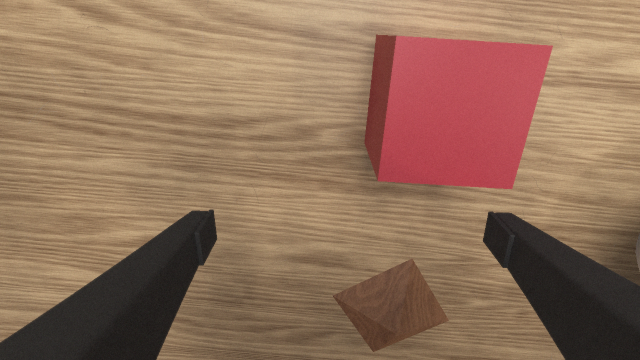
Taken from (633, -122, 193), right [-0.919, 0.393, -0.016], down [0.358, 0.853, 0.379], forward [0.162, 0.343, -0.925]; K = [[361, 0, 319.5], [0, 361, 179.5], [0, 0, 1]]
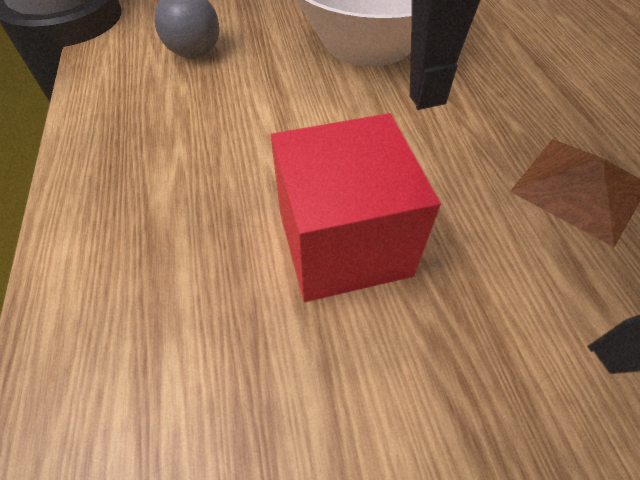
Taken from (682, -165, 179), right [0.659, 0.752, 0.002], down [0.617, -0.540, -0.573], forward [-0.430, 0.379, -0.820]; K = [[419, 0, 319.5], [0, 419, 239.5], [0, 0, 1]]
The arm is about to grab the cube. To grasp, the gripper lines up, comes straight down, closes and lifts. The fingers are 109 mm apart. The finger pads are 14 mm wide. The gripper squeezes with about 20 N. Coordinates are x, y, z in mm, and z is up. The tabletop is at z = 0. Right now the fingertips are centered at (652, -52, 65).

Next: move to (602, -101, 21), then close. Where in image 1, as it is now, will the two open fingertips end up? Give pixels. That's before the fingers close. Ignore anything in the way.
(287, 50) and (531, 50)

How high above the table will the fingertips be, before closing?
21 mm

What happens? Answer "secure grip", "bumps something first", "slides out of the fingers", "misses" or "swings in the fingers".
secure grip

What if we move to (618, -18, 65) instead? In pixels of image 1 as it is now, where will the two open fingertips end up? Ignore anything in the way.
(324, 261) and (583, 264)

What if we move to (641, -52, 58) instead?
(244, 206) and (505, 208)

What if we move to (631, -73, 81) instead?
(226, 173) and (554, 175)
